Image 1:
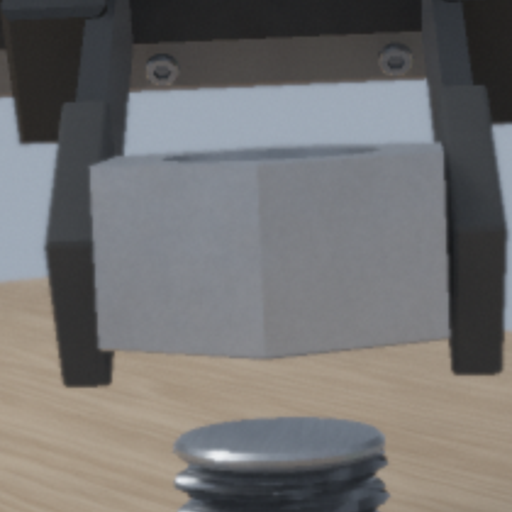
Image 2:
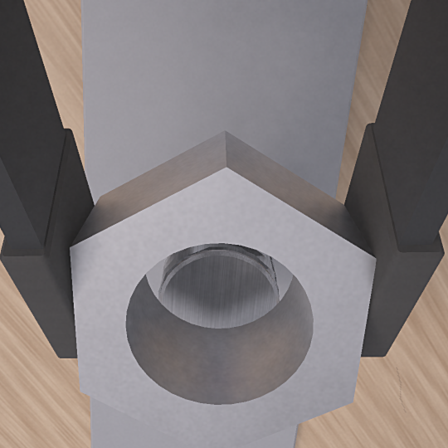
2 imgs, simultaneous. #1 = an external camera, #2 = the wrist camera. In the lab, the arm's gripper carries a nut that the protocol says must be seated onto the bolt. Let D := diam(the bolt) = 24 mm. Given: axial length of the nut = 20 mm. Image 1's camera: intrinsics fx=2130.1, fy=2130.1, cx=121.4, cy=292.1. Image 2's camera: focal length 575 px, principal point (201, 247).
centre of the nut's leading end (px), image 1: (278, 331)
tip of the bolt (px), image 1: (278, 434)
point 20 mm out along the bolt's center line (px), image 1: (271, 252)
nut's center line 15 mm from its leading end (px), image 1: (273, 201)
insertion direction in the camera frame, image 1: [0.05, 0.99, 0.11]
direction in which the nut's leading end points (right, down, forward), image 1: [0.05, 0.99, 0.11]
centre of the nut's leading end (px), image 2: (219, 263)
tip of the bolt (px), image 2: (219, 307)
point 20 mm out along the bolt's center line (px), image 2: (219, 370)
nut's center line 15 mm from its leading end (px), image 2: (219, 309)
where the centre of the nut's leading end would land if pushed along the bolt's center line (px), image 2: (219, 241)
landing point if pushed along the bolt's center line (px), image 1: (281, 413)

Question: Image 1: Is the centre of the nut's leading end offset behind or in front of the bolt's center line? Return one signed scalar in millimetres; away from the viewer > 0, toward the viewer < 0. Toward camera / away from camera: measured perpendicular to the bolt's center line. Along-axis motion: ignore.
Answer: 13.7

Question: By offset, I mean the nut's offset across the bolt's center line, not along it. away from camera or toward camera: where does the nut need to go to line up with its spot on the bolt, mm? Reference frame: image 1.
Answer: toward camera, 13.7 mm

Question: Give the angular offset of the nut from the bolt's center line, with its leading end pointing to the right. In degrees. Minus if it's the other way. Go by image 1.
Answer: 0

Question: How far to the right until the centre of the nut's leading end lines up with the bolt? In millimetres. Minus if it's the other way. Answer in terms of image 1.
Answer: -0.4
